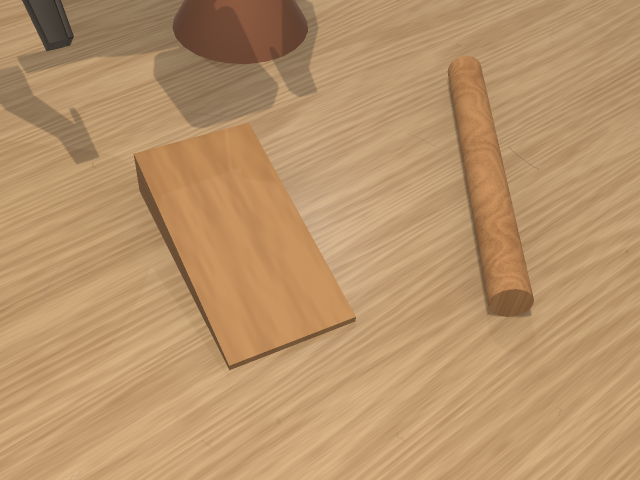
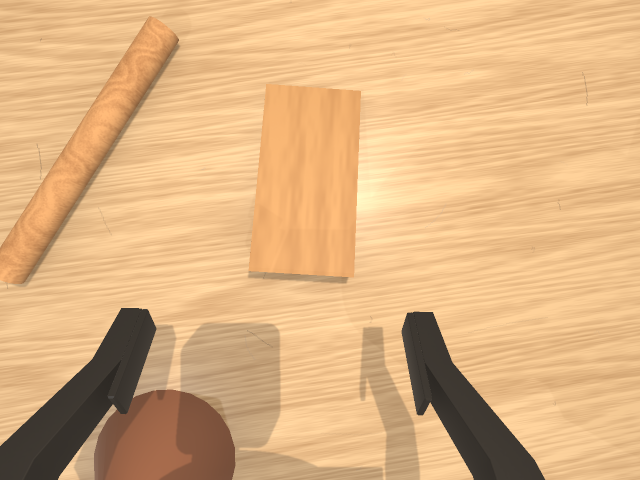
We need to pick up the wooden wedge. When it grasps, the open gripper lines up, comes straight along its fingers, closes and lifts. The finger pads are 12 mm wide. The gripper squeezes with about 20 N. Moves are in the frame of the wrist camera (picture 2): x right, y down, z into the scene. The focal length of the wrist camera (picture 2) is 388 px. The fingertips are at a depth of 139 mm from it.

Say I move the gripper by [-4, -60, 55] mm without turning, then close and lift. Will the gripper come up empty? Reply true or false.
true

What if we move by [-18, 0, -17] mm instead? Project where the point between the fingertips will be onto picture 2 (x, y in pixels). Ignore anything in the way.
[215, 331]

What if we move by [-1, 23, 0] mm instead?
[276, 384]

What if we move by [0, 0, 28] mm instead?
[286, 306]

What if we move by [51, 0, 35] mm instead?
[402, 304]

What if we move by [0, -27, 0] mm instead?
[279, 246]

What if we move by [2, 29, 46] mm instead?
[293, 360]

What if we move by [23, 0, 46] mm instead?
[338, 300]
